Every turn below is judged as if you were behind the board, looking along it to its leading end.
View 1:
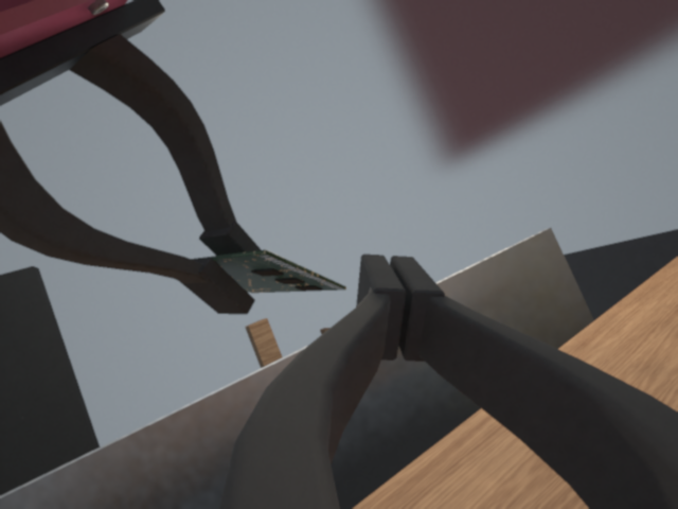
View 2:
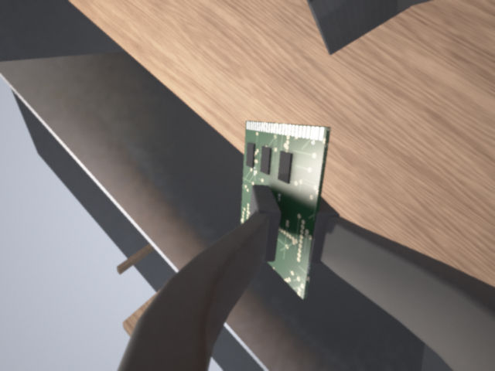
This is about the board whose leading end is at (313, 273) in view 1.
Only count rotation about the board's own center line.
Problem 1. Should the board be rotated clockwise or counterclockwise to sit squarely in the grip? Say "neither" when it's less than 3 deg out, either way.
Counterclockwise
